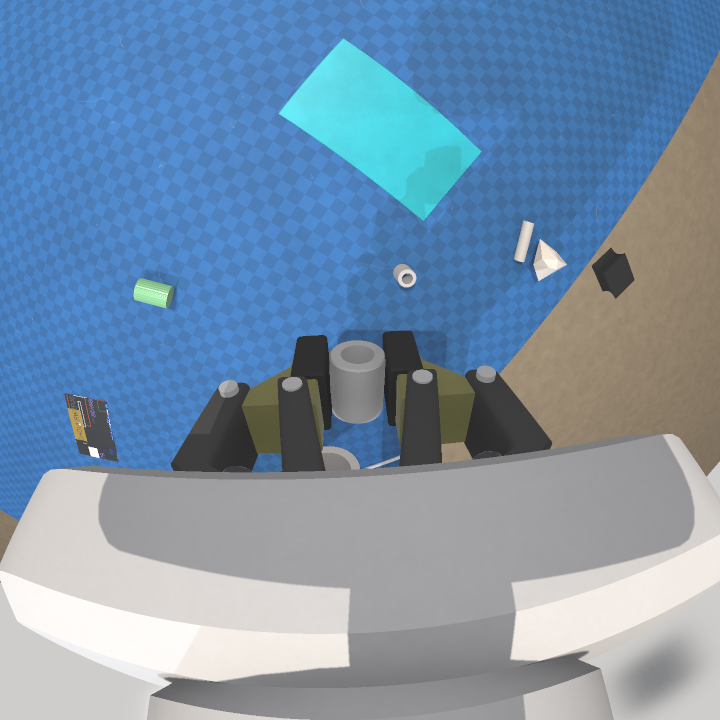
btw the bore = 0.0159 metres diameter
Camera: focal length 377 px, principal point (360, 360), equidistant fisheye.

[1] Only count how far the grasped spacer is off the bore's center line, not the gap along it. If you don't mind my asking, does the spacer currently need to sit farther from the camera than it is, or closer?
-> closer
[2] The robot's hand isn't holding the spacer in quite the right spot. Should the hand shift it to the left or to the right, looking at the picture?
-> It should shift it to the left.
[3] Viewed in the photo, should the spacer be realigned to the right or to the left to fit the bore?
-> Left
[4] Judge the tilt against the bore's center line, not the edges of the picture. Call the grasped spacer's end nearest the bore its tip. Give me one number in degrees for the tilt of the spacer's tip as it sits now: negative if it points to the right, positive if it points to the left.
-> +2°
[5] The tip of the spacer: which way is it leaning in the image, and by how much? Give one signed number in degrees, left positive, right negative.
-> 2°
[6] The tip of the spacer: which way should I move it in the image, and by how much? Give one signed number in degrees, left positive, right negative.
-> -2°
